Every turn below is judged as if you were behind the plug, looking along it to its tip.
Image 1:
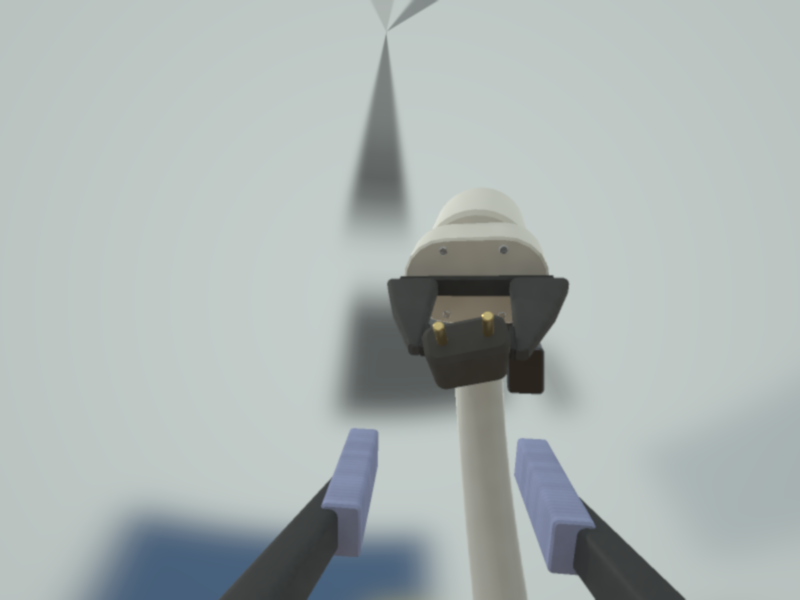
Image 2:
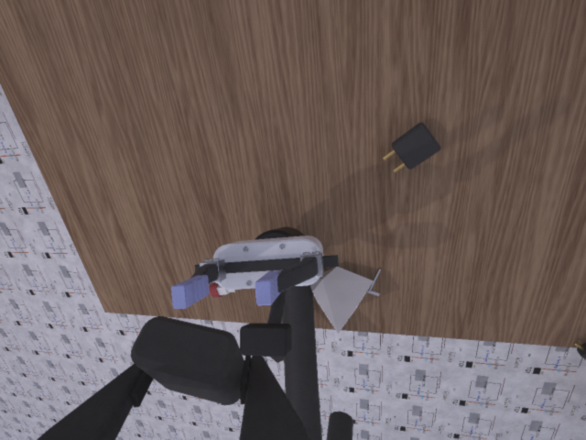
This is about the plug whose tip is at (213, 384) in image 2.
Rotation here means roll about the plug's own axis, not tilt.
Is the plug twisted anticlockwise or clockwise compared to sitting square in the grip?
Clockwise
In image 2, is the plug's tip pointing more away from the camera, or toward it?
Away
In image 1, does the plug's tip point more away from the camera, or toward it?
Toward
